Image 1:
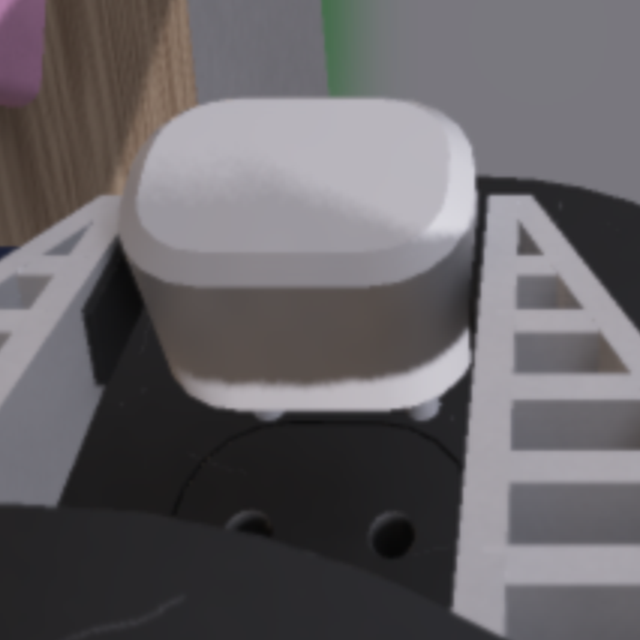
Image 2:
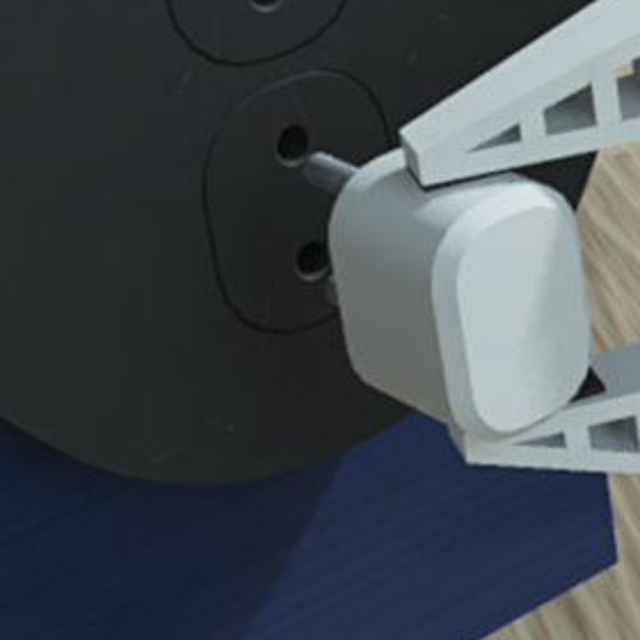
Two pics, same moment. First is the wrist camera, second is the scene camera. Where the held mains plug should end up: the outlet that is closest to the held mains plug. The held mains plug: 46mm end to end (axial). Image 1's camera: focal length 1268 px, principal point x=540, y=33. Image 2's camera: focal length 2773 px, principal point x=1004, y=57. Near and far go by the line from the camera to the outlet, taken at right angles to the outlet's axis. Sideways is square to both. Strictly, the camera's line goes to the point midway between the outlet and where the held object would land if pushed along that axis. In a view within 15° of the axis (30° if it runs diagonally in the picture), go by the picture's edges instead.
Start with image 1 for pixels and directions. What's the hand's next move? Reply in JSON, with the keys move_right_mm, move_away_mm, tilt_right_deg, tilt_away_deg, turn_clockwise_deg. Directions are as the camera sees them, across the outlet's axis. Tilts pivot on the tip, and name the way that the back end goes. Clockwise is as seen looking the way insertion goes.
{"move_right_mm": -7.0, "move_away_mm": -6.1, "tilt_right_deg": 0, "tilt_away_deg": 0, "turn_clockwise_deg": 1}
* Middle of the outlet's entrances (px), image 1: x=320, y=534
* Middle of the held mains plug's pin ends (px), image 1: x=346, y=406
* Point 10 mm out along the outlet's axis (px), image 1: x=310, y=500
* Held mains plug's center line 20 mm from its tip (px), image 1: x=327, y=318
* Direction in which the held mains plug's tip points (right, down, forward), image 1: [0.00, 0.71, 0.70]
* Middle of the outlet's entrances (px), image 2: x=304, y=202
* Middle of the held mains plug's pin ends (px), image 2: x=325, y=227
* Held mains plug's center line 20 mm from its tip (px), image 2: x=407, y=265
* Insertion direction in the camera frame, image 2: [-0.73, -0.22, 0.65]
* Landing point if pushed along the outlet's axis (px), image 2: x=252, y=194
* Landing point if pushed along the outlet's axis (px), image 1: x=361, y=476
